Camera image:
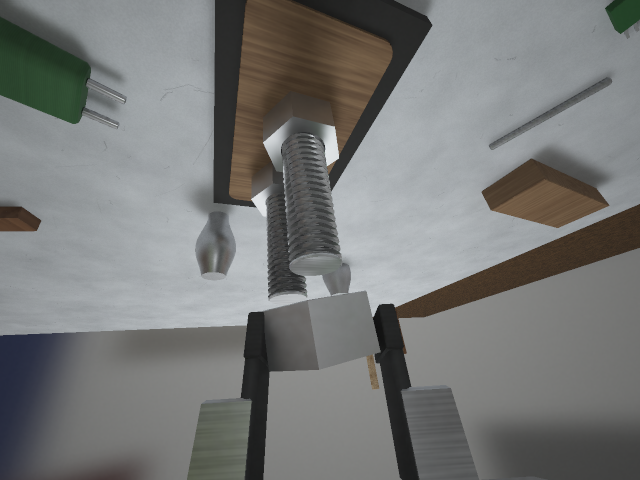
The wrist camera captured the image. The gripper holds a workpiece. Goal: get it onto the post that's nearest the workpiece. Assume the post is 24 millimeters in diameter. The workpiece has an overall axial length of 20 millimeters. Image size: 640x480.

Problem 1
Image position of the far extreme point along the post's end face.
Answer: [317, 275]
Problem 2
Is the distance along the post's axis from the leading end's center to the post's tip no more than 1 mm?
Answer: no
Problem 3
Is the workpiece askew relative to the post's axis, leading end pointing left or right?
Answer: left
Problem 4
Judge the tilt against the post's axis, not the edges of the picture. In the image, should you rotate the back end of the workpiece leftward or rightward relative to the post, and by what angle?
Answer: Leftward, 4°
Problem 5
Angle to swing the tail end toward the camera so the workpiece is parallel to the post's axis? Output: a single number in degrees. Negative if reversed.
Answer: 11
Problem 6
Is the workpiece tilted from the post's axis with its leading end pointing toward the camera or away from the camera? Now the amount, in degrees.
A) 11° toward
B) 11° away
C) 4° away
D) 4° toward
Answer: A
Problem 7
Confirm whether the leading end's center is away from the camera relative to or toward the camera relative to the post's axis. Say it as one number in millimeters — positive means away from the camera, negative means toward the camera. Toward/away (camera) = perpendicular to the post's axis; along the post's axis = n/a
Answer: -1
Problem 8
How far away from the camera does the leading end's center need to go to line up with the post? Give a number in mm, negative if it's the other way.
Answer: 1
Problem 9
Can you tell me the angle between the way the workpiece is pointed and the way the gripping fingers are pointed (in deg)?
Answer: 21°
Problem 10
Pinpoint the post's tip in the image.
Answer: [316, 267]
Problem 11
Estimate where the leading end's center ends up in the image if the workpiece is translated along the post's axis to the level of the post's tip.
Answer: [313, 266]
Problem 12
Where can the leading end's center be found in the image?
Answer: [317, 301]
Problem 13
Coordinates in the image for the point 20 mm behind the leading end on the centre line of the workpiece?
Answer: [327, 355]
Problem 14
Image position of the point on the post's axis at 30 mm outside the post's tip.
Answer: [324, 340]
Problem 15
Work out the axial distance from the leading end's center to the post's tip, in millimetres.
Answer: 15 mm
